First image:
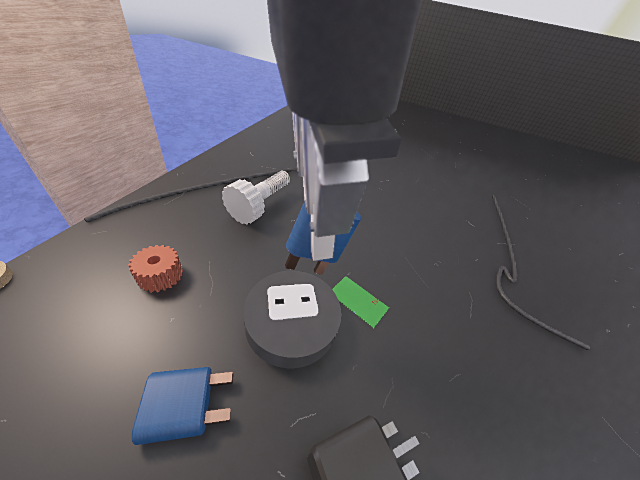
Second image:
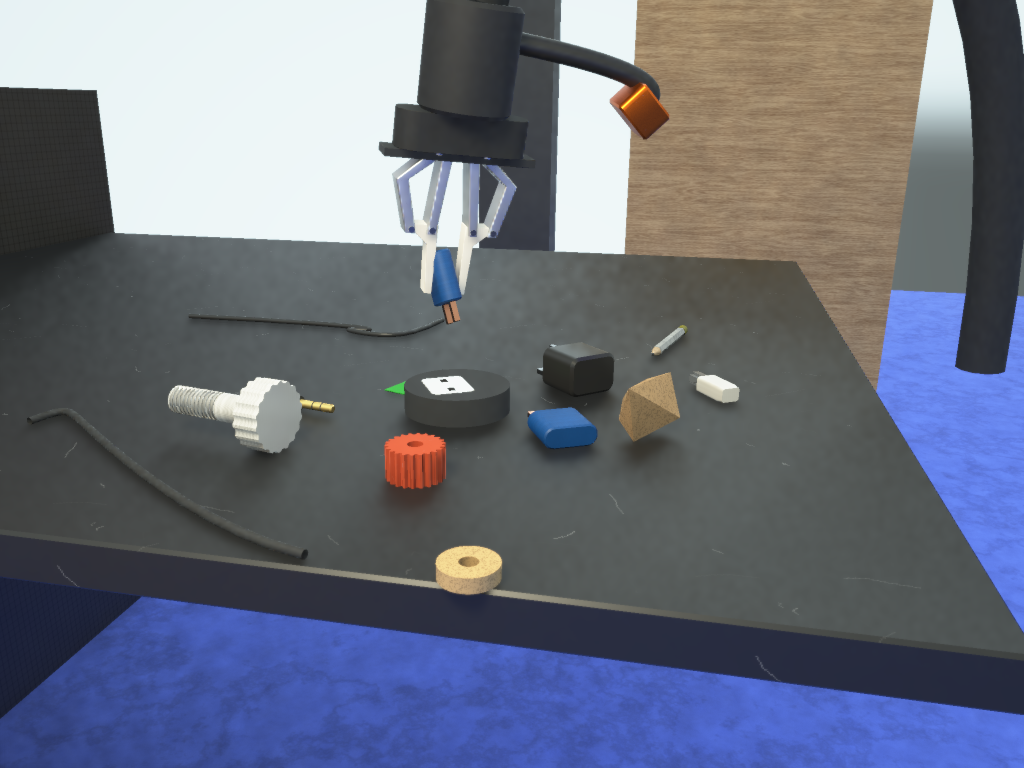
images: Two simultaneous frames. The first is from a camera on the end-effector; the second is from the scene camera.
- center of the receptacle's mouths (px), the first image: (292, 300)
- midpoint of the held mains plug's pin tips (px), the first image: (303, 270)
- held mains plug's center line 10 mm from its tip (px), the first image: (309, 259)
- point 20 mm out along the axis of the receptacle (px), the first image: (294, 286)
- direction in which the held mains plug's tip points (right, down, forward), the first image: [-0.40, 0.80, 0.45]
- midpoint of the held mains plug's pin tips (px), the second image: (453, 322)
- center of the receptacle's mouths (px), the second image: (447, 384)
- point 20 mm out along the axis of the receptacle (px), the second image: (447, 359)
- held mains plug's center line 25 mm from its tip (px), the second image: (444, 289)
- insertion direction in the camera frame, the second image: [-0.01, 0.95, 0.31]
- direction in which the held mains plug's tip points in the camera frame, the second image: [0.25, 0.97, 0.07]
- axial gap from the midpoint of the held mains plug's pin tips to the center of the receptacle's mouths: 46.5 mm
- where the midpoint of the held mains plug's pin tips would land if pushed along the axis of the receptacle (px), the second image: (453, 382)
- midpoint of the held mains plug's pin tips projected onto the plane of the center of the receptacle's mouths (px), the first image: (297, 306)
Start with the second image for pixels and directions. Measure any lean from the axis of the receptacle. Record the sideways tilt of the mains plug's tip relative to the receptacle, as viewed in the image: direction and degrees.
Right, 14.0°
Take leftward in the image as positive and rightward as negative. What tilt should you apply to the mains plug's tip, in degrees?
14.0°
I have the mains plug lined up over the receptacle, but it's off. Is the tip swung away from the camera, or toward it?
Toward the camera.
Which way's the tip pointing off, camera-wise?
Toward the camera.
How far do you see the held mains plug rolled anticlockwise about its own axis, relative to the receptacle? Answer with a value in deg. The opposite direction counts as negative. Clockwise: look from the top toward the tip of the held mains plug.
0.0
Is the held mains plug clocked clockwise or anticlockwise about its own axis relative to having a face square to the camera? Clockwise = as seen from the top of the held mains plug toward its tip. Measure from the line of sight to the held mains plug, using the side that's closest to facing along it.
anticlockwise
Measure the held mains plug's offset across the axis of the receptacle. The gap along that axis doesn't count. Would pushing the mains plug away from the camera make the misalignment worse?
Yes
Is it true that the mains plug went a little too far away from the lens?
Yes
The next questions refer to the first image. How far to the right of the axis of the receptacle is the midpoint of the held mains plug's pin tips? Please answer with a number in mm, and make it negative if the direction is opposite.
4.9
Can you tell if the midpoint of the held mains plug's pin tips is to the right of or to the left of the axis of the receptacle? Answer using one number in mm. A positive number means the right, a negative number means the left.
4.9
